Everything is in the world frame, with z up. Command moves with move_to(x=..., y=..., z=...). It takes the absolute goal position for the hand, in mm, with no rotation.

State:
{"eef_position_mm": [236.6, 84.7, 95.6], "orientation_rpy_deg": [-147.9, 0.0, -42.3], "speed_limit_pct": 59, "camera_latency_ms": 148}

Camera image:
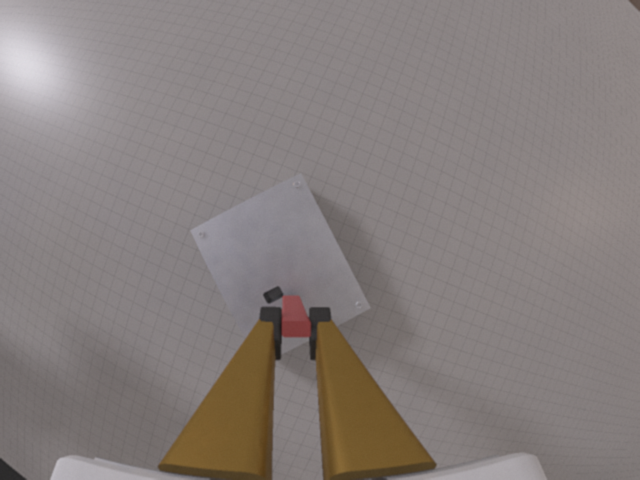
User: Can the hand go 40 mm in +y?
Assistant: move_to(x=236.6, y=124.7, z=95.6)
